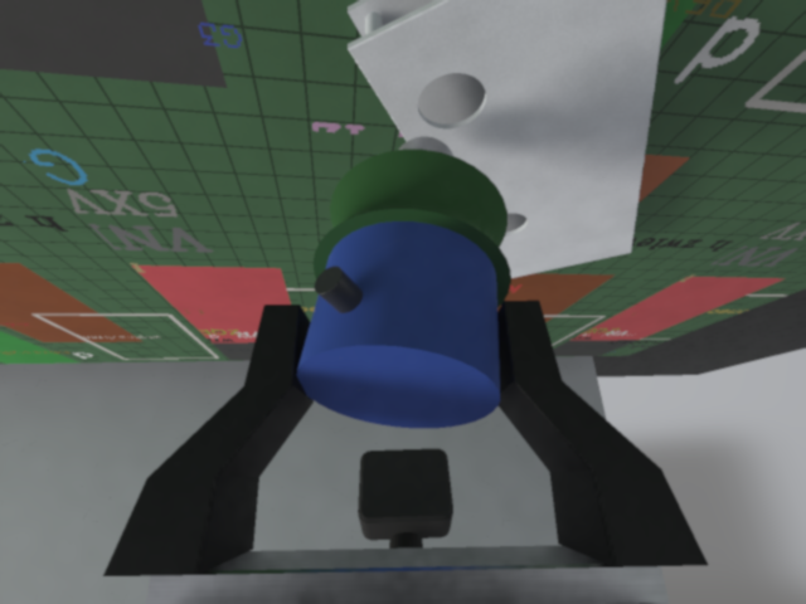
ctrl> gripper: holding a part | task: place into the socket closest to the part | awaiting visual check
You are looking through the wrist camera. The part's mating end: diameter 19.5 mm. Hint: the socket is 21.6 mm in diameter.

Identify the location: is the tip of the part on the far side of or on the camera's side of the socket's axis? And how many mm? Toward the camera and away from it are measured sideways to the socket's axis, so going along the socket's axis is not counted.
Far side, 8.8 mm
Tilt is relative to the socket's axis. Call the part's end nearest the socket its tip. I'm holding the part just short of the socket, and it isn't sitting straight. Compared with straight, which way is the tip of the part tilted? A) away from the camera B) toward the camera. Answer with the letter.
A
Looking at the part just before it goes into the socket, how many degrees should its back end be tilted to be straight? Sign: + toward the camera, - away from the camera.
-15°
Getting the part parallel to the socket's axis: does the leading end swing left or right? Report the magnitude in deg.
Left, 7°
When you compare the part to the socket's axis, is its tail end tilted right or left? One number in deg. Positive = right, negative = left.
-7
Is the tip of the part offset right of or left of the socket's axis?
Left
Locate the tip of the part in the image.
(425, 162)
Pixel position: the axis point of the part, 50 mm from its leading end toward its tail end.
(410, 282)
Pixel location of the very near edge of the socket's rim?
(450, 73)
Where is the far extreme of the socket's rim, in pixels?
(453, 128)
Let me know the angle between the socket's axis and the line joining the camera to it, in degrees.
44°
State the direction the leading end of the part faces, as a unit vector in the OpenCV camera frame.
[0.11, -0.81, 0.57]
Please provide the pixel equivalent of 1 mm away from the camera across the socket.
2.5
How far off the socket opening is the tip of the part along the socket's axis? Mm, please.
14.0 mm
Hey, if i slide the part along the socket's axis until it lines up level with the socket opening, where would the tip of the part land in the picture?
(422, 128)
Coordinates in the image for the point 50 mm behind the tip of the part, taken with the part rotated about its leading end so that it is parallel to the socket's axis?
(437, 304)
